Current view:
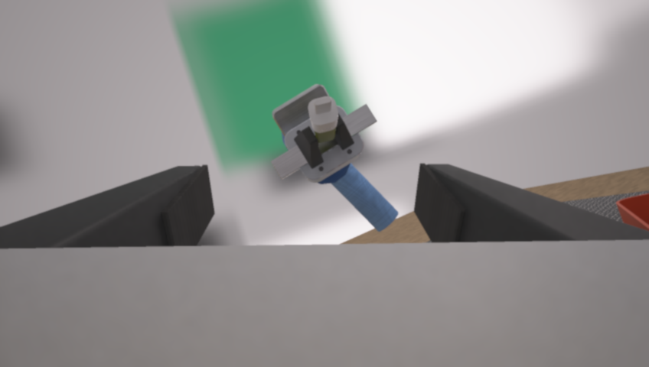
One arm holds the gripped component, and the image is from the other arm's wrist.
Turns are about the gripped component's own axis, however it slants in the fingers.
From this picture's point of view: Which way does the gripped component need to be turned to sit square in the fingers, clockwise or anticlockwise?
anticlockwise
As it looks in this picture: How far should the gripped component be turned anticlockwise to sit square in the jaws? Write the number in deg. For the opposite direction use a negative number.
17
